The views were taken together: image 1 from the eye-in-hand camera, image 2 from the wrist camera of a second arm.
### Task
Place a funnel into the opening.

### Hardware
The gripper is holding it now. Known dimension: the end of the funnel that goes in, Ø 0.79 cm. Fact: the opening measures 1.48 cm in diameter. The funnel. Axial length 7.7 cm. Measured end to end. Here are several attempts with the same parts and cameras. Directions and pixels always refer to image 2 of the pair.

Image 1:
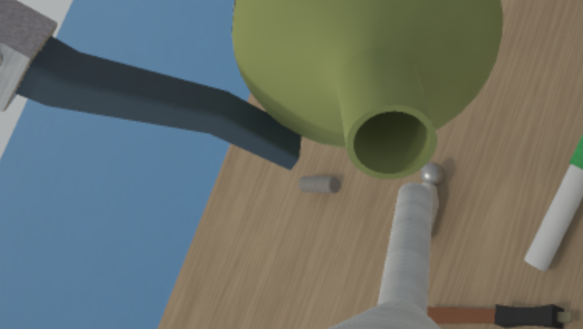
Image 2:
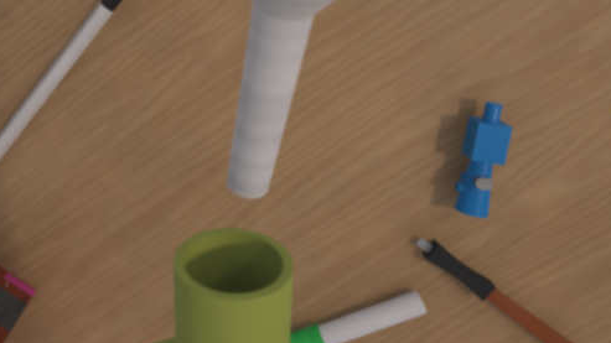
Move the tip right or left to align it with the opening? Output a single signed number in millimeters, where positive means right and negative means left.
-2.0

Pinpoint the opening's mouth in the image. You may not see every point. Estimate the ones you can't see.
[232, 261]

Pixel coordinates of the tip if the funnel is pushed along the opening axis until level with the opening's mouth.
[246, 240]

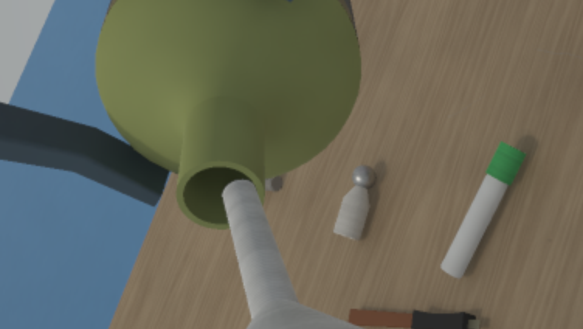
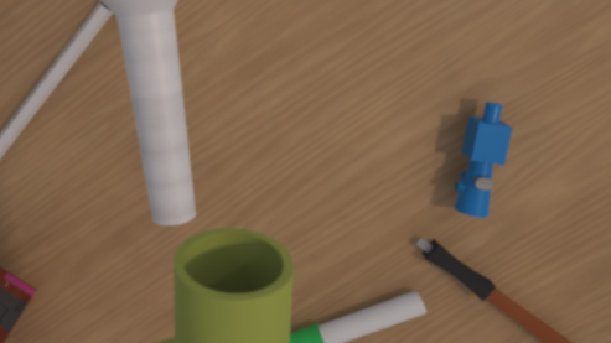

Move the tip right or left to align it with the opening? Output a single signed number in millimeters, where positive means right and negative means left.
+8.5

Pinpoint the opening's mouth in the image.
[232, 261]

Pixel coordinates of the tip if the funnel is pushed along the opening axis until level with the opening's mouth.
[175, 262]

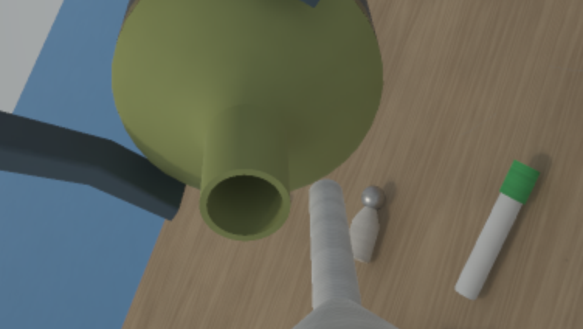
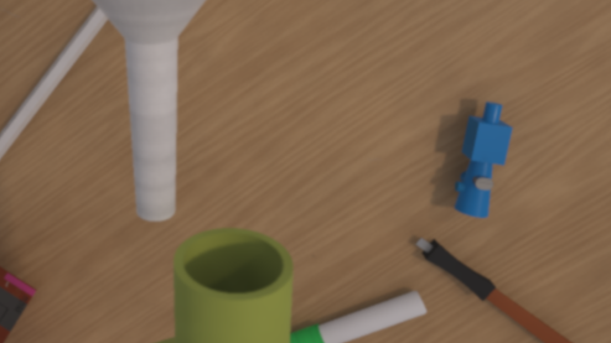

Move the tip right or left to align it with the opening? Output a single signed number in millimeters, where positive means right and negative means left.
+11.8

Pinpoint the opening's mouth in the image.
[232, 261]

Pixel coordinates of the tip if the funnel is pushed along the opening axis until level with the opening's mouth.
[156, 220]

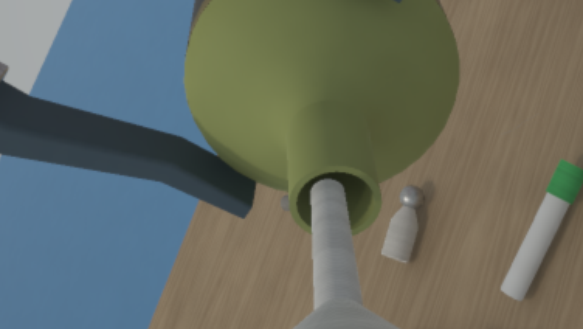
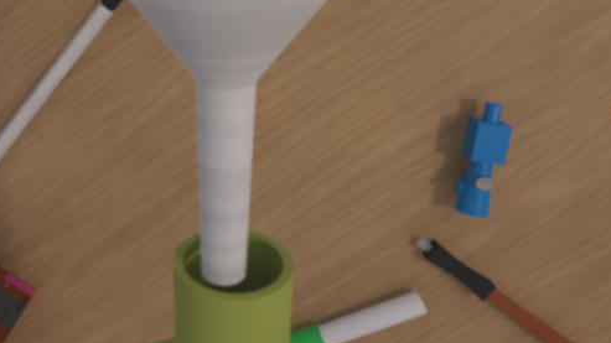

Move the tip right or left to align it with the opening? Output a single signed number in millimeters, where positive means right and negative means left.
+1.3

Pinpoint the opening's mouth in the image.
[232, 261]

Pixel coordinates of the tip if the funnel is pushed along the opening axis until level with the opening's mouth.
[223, 272]
